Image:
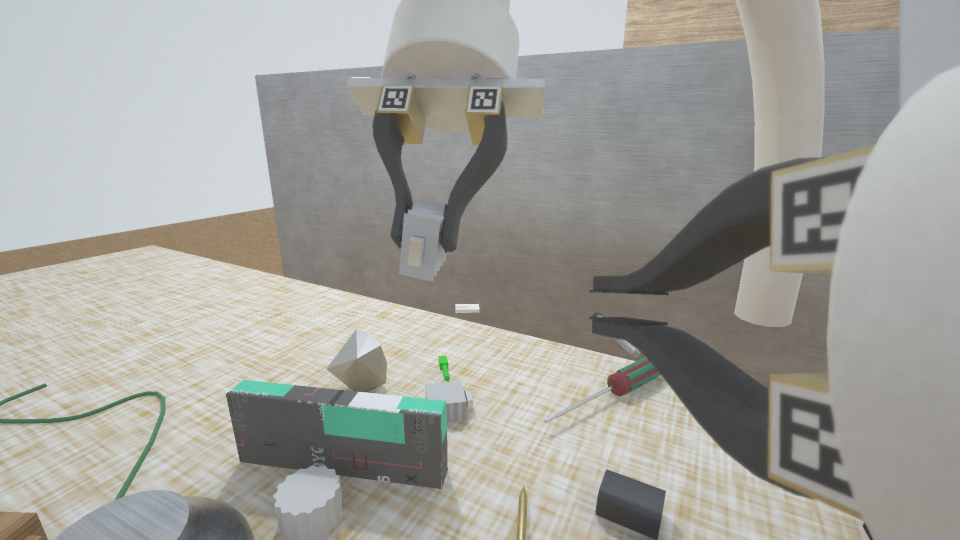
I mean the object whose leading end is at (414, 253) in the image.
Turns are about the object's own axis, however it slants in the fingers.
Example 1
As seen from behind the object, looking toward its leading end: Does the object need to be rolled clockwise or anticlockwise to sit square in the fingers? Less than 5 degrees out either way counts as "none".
clockwise
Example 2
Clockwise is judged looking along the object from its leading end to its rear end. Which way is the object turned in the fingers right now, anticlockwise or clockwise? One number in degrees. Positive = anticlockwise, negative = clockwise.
-9
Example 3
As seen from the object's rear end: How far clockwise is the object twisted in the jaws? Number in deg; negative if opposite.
-9
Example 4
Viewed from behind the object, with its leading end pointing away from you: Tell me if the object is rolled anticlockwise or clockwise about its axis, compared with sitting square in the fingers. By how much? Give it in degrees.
9 degrees anticlockwise
